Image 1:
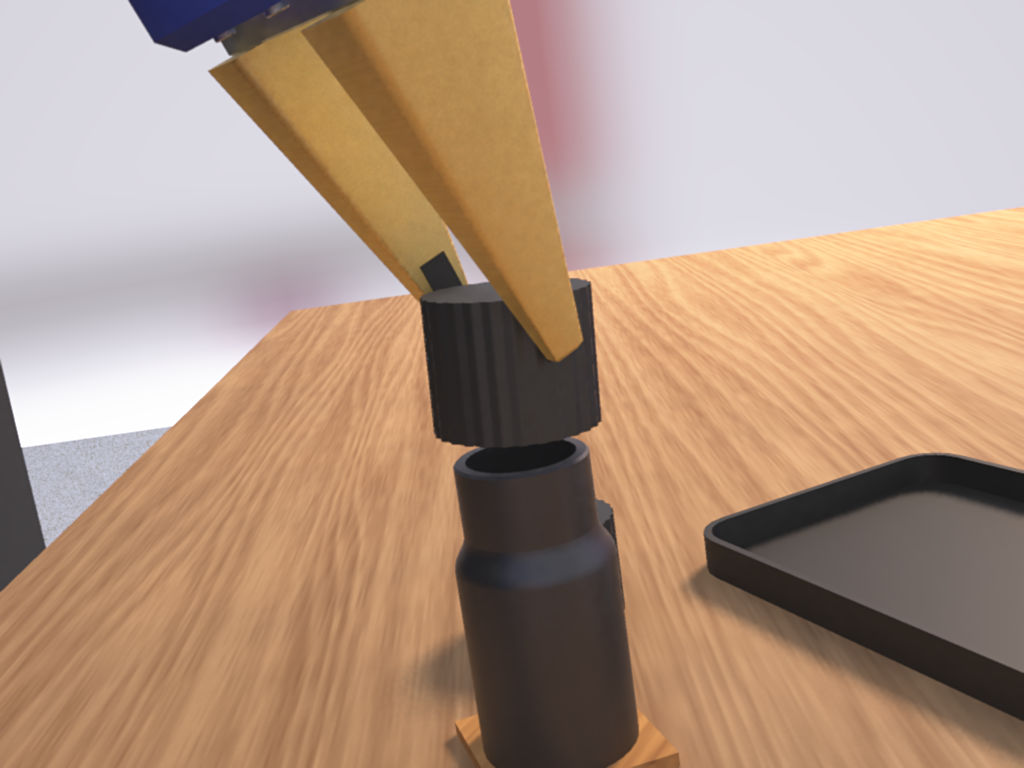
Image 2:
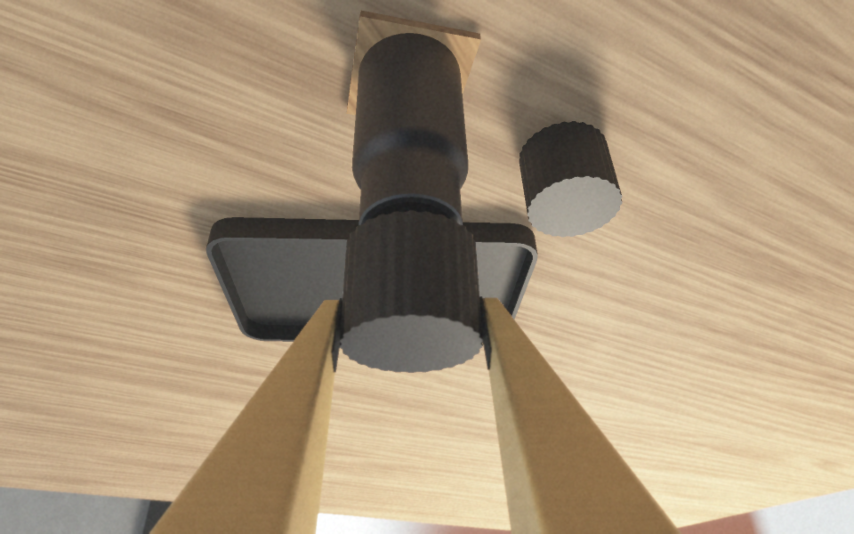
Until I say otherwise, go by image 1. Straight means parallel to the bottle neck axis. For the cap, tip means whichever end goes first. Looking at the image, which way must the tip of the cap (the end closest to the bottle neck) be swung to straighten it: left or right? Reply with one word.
right

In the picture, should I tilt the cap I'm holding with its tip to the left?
No

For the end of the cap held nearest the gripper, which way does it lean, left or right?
right
